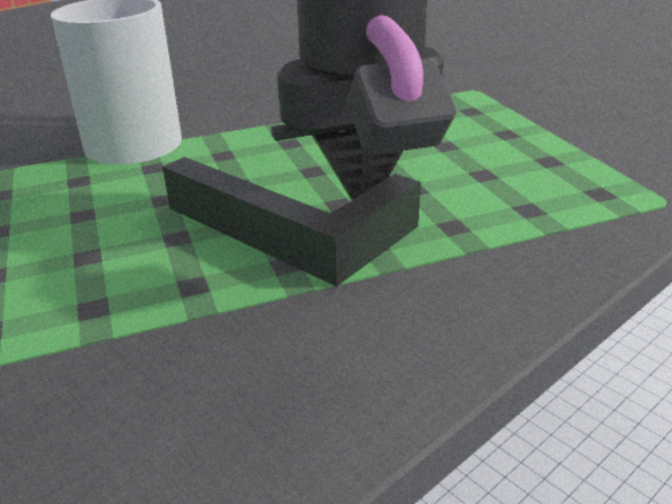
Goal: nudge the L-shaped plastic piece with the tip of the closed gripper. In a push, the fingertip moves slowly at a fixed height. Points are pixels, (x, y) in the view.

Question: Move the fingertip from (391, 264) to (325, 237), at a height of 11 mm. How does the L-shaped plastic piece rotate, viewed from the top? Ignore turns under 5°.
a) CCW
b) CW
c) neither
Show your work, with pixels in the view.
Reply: In the view, it goes mostly left.
The center of mass is at (289, 216). Projected to the push's height, it's at (290, 223).
The push's line passes through the center of mass.
Pushing left, through the center of mass, slides it with almost no turn.
Answer: c
